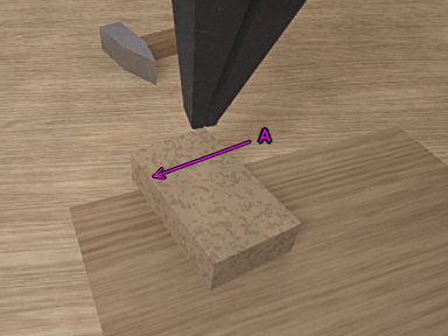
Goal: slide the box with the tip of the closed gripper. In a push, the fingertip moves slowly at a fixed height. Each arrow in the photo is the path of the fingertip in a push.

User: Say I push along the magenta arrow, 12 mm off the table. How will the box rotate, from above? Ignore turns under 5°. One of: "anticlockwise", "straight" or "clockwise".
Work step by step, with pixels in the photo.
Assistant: The push goes from (249, 141) to (154, 176).
In the photo, it goes mostly left.
The center of mass is at (206, 199).
The push's line passes above the center of mass.
Pushing left, above the center of mass, turns it counterclockwise.
Answer: anticlockwise
